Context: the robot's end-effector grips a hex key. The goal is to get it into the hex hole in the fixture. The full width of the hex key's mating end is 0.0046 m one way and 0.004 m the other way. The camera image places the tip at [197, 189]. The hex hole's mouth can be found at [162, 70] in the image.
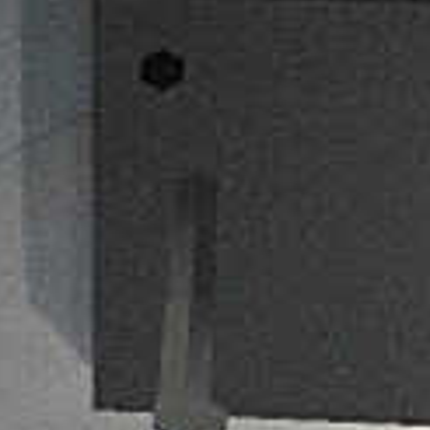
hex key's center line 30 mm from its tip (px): [183, 391]
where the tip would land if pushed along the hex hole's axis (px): [193, 125]
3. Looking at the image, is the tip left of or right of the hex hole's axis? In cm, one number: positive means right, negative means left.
0.32
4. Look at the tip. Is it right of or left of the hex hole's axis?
right
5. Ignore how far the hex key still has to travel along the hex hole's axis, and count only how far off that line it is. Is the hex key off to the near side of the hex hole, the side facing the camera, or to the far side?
far
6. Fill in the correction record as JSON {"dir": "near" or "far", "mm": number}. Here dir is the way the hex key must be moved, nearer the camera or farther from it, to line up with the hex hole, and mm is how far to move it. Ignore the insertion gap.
{"dir": "near", "mm": 7.3}
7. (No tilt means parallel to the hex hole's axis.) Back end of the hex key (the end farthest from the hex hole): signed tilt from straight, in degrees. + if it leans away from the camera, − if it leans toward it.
-7°
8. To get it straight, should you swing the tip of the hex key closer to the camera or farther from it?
closer
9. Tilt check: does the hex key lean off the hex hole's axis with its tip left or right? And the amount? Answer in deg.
right, 4 degrees
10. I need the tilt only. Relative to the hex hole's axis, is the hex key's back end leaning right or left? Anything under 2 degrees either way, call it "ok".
left
